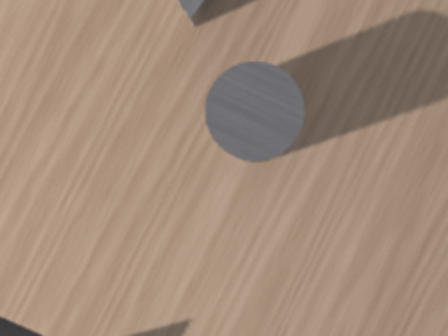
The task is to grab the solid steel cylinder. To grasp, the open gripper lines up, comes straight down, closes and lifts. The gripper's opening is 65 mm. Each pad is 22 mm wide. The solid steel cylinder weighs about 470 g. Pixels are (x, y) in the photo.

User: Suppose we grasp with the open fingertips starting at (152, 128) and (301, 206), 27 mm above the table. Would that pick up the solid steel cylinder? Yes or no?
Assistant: No
